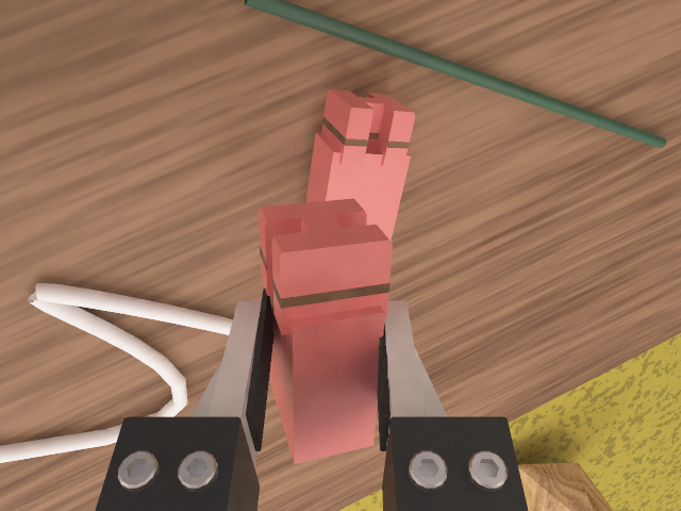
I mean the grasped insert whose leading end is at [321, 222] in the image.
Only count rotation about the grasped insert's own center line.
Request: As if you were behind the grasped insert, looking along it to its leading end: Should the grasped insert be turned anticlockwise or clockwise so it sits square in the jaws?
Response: anticlockwise

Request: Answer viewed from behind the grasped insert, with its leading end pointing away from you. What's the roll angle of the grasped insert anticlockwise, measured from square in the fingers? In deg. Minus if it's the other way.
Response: -18
